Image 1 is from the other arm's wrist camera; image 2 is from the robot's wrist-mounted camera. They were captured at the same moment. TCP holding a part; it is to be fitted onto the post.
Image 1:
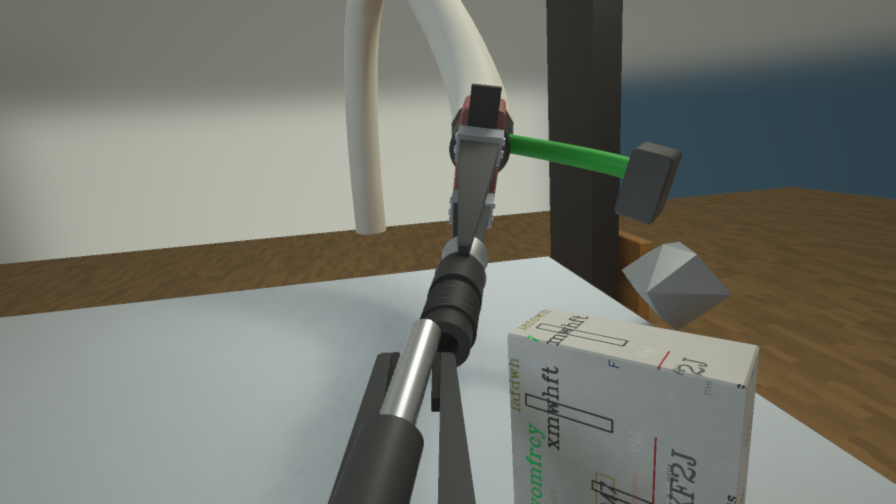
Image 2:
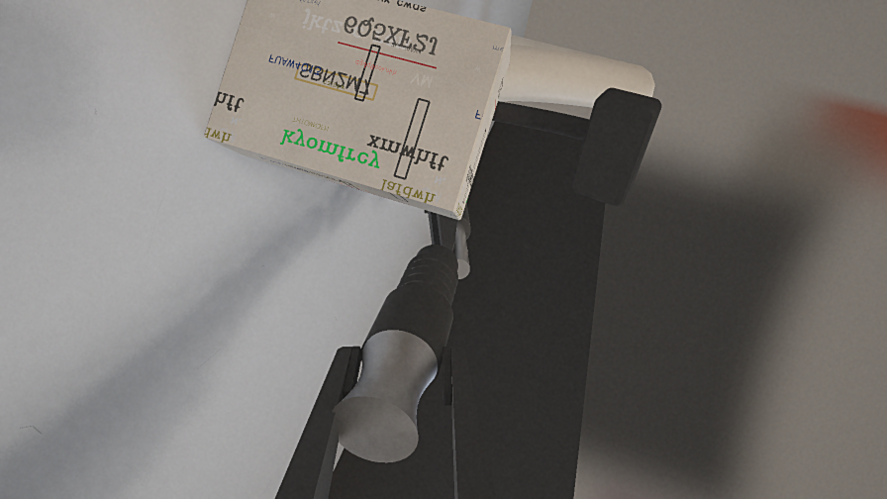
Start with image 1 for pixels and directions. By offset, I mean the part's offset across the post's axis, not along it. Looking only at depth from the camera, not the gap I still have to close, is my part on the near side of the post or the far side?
It's on the far side.
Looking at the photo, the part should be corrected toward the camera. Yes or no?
Yes
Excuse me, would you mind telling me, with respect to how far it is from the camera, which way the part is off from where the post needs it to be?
Too far from the camera
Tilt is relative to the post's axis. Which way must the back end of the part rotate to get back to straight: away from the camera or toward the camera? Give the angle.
Toward the camera, 11°
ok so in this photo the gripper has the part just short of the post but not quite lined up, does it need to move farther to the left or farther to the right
farther to the left
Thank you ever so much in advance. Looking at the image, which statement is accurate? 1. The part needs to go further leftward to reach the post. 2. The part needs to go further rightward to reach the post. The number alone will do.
1
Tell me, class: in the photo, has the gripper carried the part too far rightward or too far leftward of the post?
It has carried it too far rightward.
